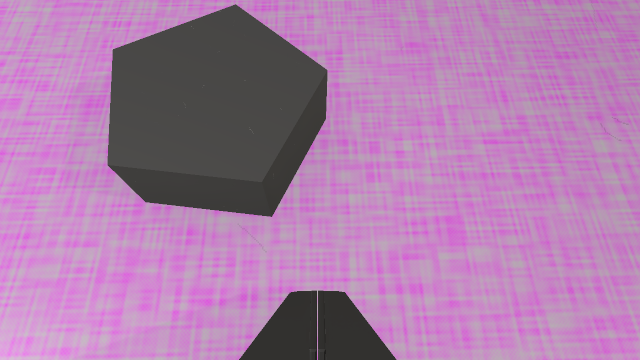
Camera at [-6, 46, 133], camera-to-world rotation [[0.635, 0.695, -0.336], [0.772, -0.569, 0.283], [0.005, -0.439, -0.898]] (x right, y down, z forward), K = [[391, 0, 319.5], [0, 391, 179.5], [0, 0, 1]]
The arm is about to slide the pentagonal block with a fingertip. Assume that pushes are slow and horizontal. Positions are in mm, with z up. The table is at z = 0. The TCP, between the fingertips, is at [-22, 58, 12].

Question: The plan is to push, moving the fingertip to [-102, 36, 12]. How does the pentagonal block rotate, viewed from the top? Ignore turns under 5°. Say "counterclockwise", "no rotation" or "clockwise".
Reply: clockwise
